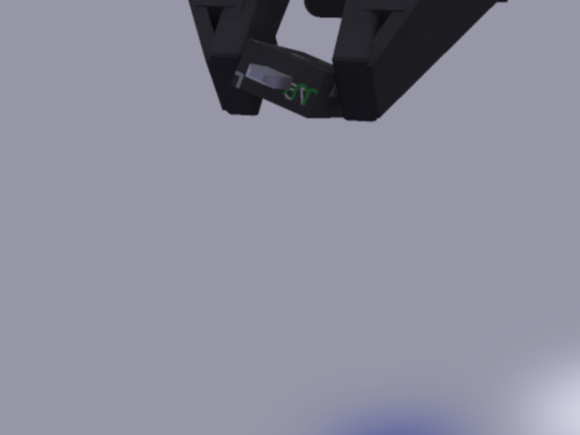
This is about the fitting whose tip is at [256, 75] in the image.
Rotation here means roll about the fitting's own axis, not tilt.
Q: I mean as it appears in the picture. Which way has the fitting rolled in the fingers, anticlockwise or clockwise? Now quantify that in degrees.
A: 20° clockwise
